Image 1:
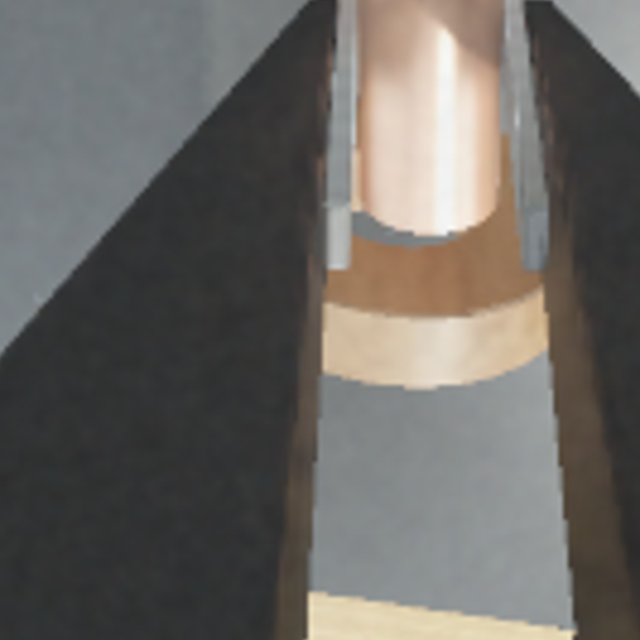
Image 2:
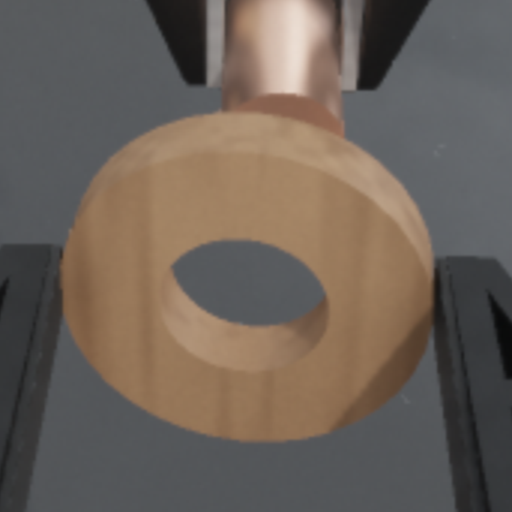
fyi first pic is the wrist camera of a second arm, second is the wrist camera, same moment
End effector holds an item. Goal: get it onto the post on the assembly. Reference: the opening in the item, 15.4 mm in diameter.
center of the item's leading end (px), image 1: (398, 195)
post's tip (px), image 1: (428, 191)
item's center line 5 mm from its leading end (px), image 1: (392, 245)
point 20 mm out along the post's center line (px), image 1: (426, 406)
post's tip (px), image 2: (281, 146)
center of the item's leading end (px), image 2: (251, 263)
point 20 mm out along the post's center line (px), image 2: (282, 287)
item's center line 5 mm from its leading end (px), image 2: (245, 298)
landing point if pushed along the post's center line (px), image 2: (252, 223)
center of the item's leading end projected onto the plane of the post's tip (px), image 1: (398, 133)

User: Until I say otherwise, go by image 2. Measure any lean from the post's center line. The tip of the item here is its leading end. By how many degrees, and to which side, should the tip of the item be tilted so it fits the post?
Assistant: 6° to the left

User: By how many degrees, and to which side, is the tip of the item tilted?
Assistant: 6° to the right

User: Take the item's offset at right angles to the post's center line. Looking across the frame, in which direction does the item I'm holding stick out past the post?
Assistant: To the left.

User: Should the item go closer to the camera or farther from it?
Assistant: Closer

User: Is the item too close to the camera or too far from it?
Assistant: Too far
